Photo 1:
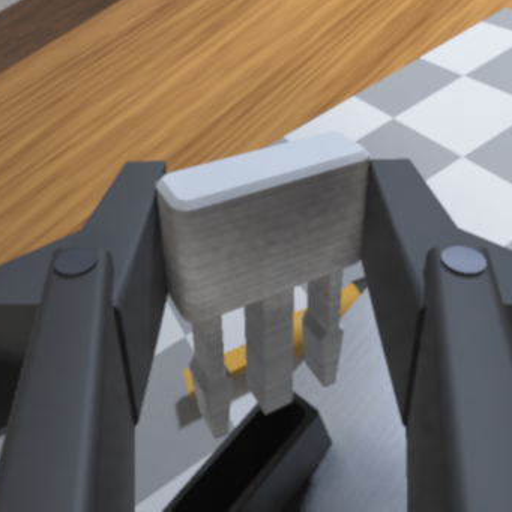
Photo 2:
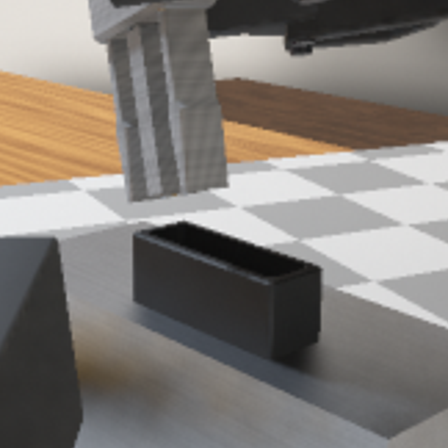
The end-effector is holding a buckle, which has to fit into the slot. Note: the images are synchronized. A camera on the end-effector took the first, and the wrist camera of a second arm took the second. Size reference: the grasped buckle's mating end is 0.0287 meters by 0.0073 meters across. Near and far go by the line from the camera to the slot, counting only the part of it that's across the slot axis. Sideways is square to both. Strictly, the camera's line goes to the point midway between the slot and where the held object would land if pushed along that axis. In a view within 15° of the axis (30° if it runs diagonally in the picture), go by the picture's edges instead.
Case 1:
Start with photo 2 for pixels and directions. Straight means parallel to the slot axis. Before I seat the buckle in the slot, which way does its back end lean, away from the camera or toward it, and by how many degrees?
Away from the camera, by 16 degrees.
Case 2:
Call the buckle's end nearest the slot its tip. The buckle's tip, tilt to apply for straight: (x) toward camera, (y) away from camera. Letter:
y
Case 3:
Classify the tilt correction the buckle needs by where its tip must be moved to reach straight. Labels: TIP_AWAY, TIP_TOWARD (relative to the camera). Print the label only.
TIP_AWAY
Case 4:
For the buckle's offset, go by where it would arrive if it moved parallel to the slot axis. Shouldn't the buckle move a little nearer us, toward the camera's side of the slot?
Yes
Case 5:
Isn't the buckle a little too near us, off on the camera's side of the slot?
No
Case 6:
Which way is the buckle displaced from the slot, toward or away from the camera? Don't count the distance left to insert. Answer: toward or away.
away
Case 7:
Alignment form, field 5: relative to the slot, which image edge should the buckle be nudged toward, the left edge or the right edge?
Right edge
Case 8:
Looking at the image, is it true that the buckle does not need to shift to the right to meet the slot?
No
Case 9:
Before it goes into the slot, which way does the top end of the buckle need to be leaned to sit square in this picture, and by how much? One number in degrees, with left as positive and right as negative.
-8°
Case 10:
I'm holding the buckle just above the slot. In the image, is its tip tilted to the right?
Yes
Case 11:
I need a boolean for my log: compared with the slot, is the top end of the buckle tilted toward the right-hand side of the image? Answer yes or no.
no
